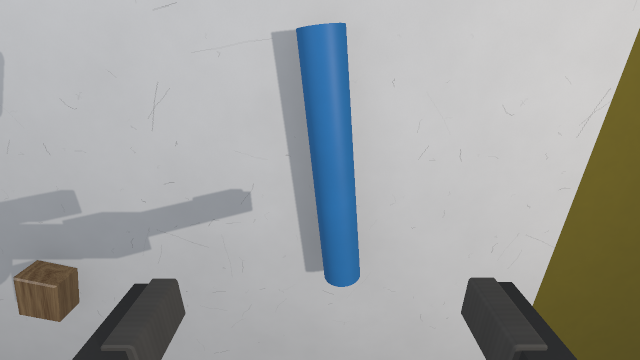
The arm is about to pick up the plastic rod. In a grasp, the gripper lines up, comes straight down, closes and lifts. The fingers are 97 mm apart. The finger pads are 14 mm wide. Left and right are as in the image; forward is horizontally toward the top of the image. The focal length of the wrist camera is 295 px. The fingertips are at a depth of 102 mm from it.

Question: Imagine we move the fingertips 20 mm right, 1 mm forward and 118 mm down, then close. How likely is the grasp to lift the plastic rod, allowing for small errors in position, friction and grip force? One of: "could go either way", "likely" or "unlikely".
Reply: likely
